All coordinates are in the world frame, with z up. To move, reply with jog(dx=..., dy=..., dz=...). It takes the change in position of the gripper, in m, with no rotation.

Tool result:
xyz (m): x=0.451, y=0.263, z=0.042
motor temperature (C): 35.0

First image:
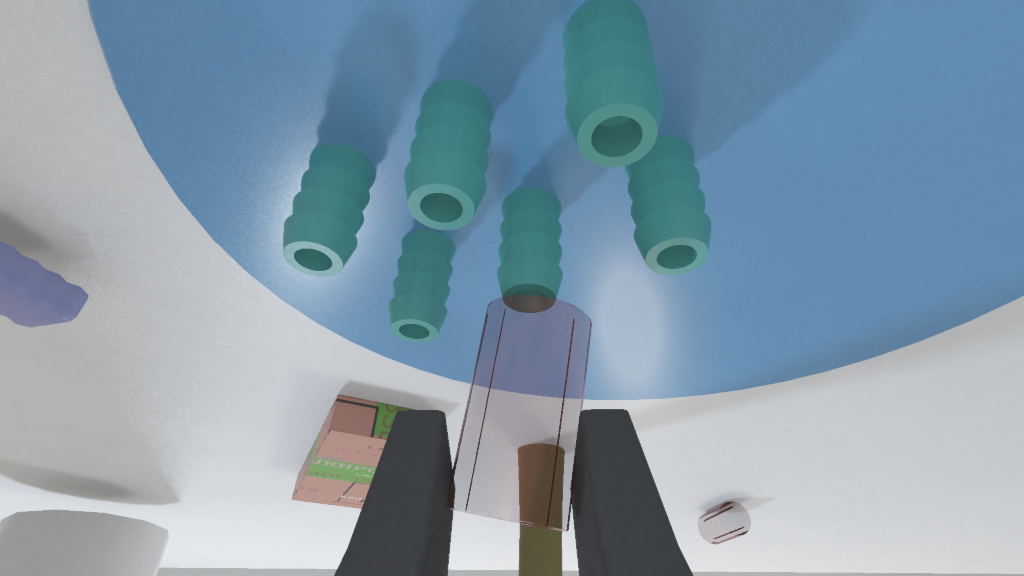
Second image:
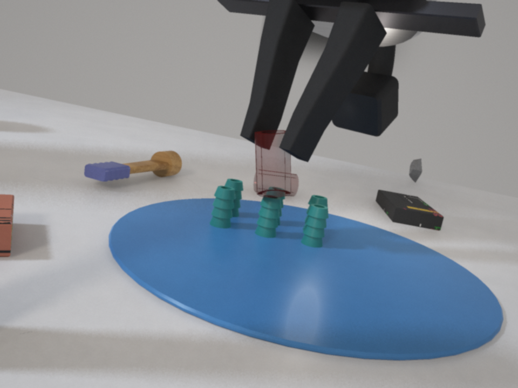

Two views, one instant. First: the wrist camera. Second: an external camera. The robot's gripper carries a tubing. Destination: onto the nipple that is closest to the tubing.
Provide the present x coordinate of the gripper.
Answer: 0.451 m

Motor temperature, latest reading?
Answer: 35.0 C

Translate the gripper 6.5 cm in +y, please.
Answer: jog(dx=0.000, dy=0.065, dz=0.000)
